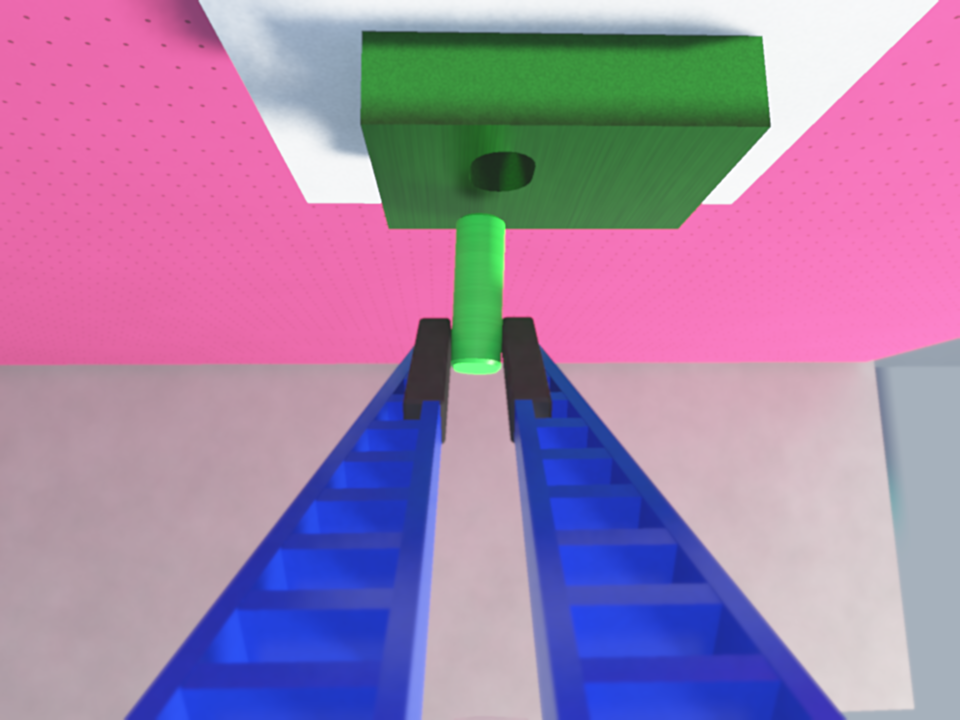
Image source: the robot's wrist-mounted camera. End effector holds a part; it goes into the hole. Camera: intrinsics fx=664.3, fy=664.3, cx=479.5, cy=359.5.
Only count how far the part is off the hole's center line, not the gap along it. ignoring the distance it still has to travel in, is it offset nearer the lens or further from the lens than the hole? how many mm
further from the lens, 14 mm
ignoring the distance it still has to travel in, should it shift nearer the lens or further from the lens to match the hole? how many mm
nearer the lens, 14 mm
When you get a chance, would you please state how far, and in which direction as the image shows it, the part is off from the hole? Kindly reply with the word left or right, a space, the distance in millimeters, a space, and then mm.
left 4 mm
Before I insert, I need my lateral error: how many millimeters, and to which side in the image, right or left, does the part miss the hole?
4 mm, left
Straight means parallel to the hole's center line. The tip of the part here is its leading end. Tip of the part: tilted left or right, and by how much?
Right by 2.7°
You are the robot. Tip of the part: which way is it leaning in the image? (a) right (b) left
a
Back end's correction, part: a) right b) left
a
